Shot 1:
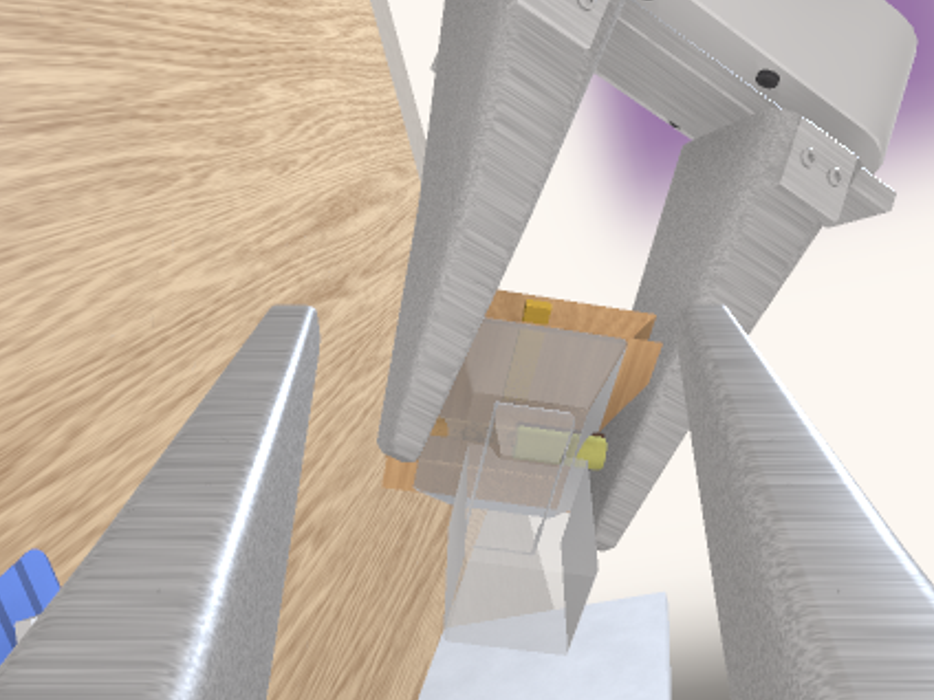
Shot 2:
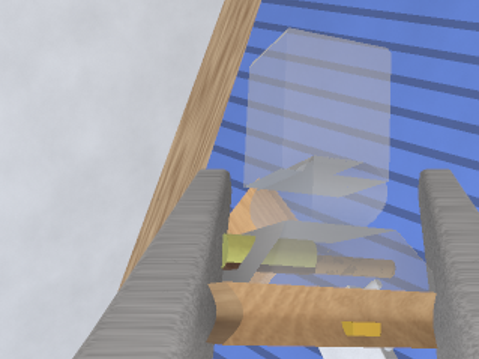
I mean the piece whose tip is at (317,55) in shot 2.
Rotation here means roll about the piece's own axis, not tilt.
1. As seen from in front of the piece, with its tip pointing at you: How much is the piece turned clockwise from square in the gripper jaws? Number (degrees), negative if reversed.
-24
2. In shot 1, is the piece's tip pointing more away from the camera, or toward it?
toward
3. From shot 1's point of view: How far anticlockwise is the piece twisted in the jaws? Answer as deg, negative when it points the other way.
24
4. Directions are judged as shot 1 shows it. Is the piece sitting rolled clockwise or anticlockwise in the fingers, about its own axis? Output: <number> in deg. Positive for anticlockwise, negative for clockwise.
24
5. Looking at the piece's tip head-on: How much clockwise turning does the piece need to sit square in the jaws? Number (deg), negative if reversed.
24
